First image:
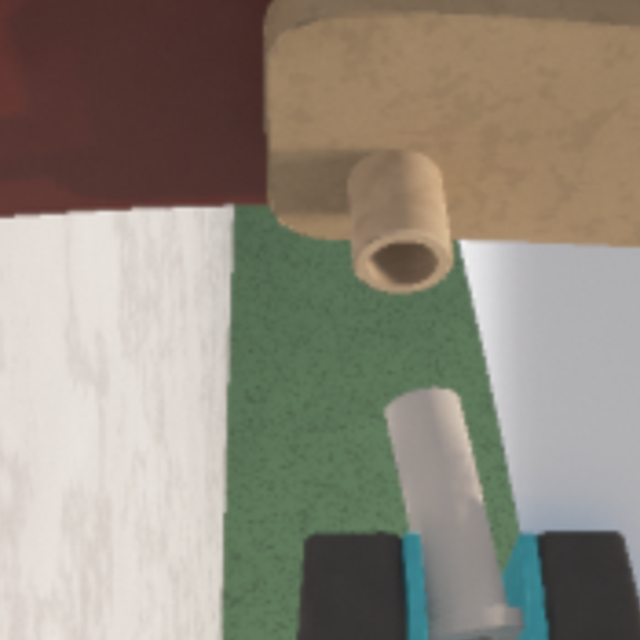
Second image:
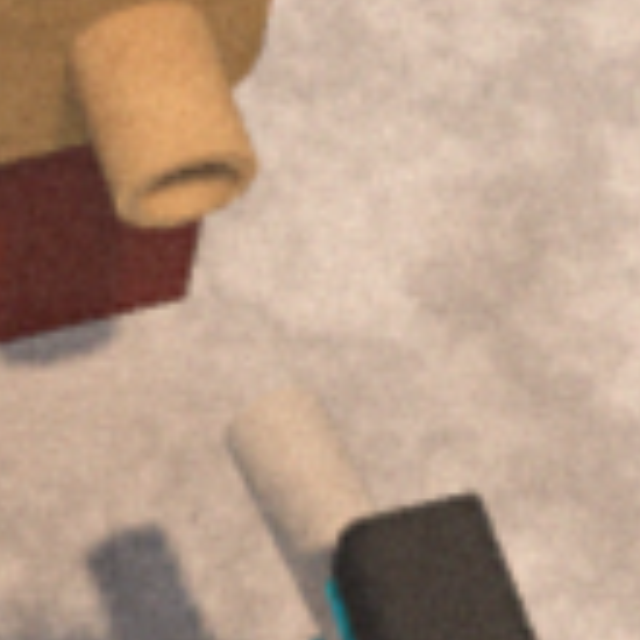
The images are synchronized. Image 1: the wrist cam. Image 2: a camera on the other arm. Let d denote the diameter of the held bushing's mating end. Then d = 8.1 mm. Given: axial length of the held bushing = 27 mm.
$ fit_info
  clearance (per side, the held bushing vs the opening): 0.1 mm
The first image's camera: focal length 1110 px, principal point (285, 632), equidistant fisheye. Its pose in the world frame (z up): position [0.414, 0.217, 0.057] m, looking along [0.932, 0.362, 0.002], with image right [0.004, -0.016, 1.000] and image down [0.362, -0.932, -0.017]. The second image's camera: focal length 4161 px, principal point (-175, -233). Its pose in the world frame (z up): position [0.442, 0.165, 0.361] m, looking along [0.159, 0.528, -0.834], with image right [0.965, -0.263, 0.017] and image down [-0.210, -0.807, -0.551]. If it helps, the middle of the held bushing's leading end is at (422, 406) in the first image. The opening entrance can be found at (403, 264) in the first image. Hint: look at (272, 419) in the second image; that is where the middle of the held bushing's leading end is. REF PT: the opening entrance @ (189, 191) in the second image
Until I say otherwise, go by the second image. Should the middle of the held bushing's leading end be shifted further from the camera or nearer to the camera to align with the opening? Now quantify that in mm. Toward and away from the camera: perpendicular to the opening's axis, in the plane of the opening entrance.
0.6 mm further
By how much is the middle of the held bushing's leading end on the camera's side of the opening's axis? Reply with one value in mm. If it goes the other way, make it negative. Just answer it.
0.6
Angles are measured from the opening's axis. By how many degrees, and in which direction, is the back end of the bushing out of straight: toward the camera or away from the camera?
6°, toward the camera
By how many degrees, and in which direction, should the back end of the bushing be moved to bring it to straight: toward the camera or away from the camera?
6°, away from the camera
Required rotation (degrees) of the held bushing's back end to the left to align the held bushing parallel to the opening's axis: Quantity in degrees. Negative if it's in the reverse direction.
6
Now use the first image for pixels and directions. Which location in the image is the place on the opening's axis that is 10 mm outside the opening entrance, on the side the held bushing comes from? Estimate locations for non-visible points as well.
(409, 331)
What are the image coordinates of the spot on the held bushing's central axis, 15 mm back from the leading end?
(451, 533)
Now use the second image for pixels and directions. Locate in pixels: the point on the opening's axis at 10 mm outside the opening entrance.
(229, 303)
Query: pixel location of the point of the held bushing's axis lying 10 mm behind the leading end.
(328, 528)
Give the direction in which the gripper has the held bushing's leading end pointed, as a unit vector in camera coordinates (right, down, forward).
[-0.34, -0.71, 0.62]
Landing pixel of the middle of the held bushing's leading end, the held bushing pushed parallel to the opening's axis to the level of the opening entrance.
(189, 187)
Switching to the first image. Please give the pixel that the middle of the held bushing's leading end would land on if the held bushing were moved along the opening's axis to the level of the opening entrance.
(408, 264)
